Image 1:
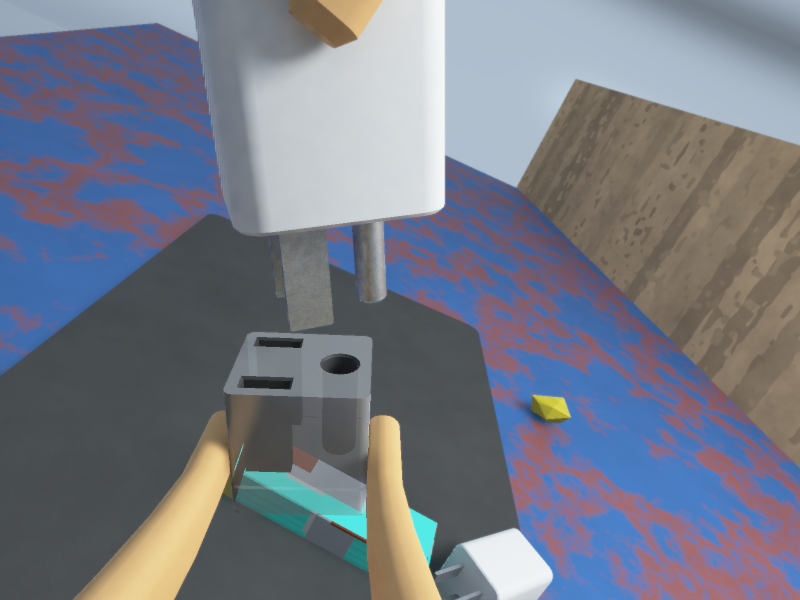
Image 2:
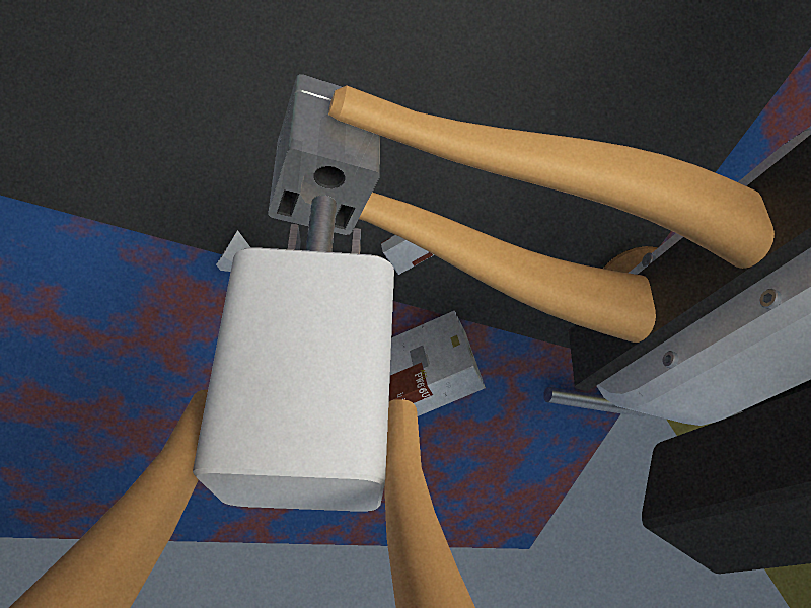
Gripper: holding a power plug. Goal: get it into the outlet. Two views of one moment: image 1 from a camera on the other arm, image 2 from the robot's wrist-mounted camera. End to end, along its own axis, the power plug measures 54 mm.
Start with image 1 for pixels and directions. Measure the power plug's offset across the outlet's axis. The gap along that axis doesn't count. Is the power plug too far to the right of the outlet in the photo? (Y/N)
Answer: Y
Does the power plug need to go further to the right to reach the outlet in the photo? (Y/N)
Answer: N
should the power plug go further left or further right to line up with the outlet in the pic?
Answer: further left
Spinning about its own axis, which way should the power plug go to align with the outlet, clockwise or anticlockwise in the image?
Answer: It should go clockwise.
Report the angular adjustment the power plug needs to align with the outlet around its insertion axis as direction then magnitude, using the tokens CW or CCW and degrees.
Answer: CW 18
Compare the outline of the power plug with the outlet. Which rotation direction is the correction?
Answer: Clockwise
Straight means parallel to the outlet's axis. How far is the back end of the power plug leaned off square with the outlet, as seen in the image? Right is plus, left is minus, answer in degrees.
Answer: -5°
